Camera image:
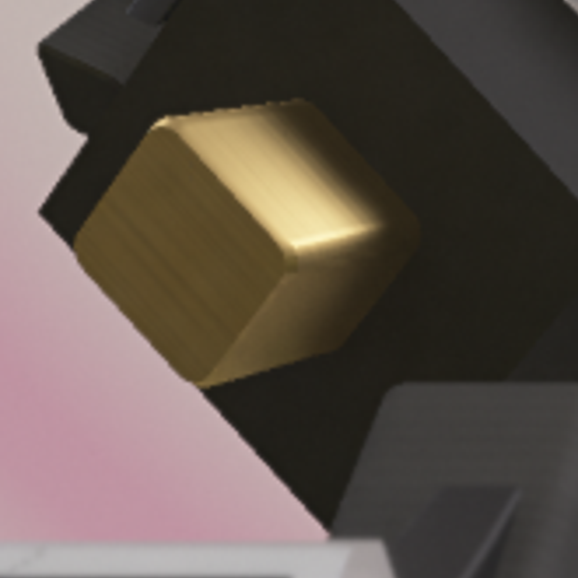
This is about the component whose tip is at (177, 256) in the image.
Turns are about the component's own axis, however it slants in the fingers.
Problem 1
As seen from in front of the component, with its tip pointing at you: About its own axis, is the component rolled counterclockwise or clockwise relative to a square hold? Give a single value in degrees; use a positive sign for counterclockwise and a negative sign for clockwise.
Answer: -23.8
